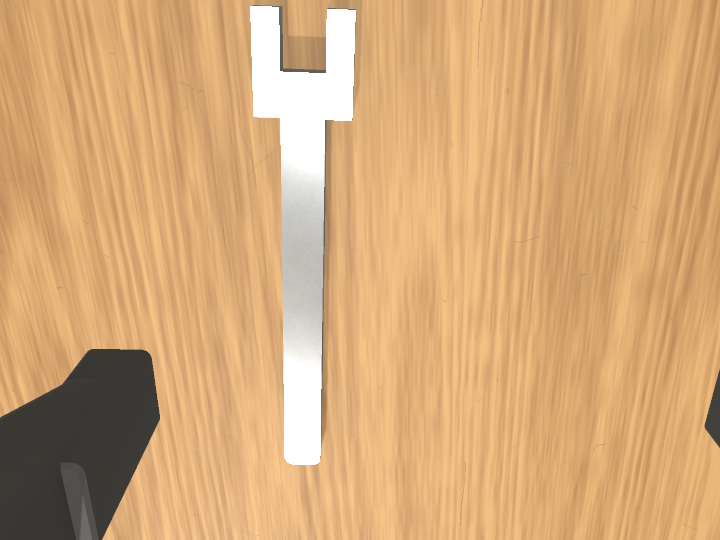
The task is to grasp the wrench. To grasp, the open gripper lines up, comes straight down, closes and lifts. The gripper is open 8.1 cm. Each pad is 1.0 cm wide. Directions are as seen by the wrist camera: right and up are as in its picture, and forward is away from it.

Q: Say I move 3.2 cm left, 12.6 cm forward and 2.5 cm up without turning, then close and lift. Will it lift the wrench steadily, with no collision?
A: Yes

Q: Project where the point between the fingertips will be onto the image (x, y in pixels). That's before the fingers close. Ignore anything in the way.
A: (297, 247)
